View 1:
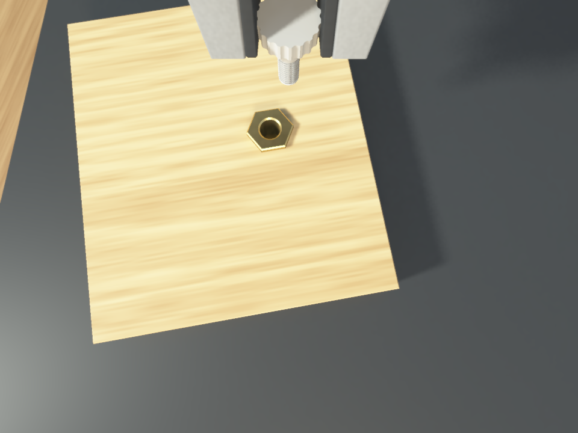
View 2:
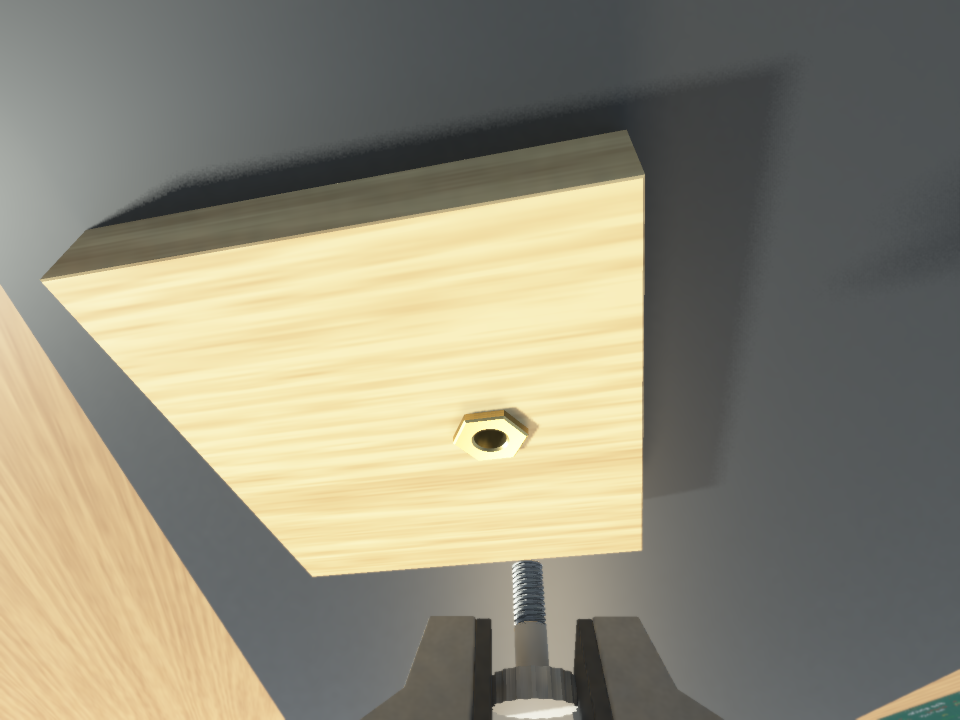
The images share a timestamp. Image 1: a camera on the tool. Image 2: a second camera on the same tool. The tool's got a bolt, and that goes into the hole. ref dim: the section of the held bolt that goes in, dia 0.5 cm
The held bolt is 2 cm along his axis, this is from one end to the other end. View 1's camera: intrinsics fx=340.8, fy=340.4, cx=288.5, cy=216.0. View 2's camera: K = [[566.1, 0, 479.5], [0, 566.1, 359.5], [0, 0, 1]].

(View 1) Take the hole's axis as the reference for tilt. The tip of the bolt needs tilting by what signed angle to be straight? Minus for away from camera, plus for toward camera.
+2°
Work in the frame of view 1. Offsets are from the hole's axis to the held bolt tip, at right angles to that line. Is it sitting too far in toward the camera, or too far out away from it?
Too far out away from it
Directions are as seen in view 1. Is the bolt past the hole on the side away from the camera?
Yes
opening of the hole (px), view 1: (269, 128)
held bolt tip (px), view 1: (288, 76)
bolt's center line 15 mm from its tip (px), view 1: (288, 35)
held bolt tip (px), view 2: (527, 565)
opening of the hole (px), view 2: (490, 440)
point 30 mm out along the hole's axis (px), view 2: (490, 592)
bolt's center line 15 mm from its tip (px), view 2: (532, 668)
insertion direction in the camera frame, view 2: [0.01, -0.70, 0.71]
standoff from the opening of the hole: 26.3 mm
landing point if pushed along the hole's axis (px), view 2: (520, 434)
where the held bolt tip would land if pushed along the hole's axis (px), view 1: (288, 123)
